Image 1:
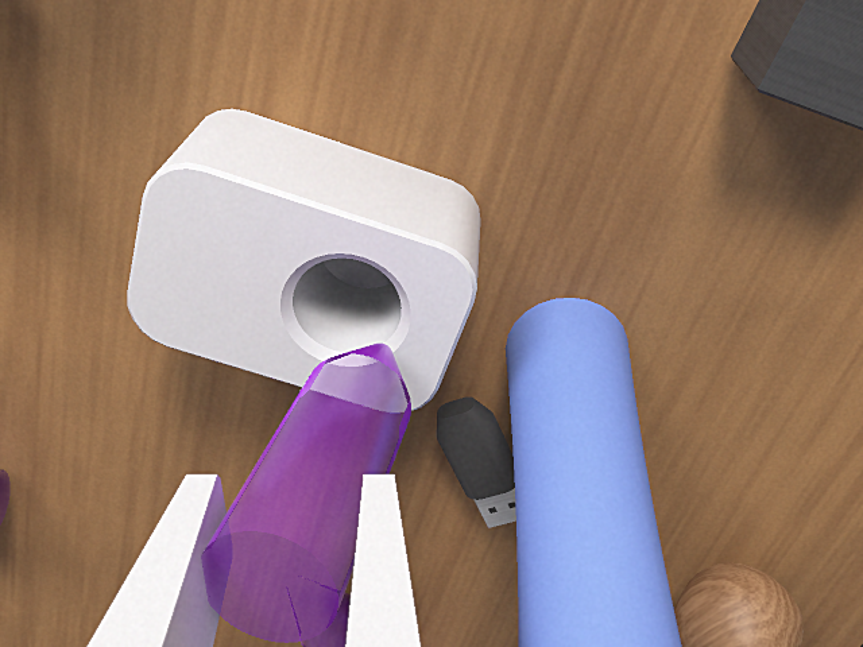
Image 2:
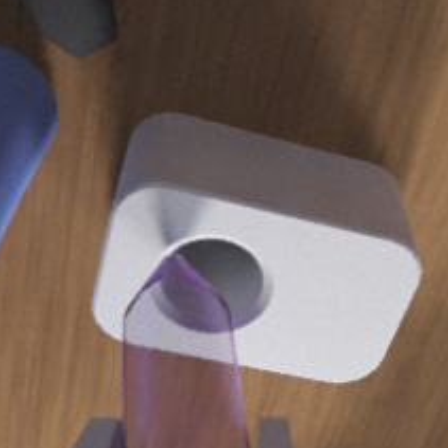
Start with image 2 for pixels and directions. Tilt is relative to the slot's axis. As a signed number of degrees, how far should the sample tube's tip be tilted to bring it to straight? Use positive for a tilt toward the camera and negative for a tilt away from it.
-2.6°

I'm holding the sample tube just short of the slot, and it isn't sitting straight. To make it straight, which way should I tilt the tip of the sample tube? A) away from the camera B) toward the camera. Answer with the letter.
A

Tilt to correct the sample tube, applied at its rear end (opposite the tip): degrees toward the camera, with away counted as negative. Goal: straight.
2.6°

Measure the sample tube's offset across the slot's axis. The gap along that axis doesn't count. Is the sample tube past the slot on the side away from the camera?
No

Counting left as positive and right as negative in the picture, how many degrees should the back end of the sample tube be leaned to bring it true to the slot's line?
7.2°

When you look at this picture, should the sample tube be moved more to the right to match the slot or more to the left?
right
